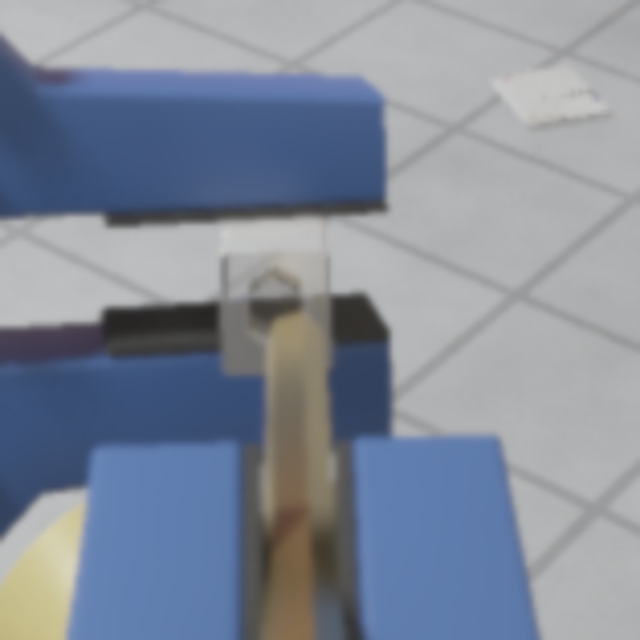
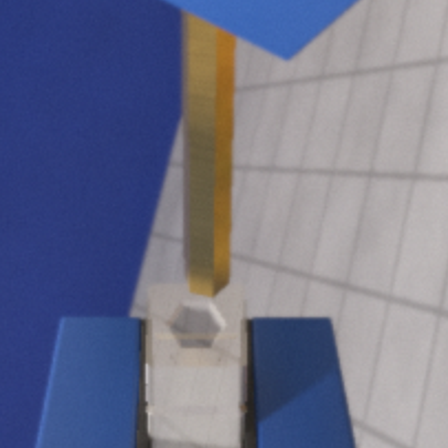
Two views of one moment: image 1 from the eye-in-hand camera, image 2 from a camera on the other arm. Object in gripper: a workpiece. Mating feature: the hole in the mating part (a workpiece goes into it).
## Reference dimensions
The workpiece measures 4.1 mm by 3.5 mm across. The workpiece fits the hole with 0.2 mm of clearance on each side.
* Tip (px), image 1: x=295, y=339
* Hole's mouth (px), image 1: x=275, y=312
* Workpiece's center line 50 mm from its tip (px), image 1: x=300, y=581
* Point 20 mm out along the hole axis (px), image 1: x=275, y=385
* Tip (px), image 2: x=206, y=279
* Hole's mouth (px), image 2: x=196, y=324
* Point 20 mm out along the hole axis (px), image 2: x=196, y=173
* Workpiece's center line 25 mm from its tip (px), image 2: x=208, y=76
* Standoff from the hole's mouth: 4.5 mm
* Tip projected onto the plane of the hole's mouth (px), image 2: x=206, y=310
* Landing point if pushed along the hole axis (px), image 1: x=294, y=324
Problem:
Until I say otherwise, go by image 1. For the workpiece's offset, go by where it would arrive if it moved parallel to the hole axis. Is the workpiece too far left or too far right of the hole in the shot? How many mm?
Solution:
Right, 1.4 mm
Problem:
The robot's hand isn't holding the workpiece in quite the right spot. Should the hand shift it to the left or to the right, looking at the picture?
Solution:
It should shift it to the left.
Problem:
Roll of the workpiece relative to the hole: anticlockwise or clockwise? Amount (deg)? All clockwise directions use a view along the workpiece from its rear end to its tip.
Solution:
Clockwise, 15°
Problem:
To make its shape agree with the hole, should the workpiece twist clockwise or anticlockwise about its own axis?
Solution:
Anticlockwise
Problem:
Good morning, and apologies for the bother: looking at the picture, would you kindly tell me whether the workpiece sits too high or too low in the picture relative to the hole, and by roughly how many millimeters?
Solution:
Too low, by 0.9 mm
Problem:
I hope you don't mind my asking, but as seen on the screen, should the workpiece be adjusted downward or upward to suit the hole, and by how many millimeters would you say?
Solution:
Upward, 0.9 mm
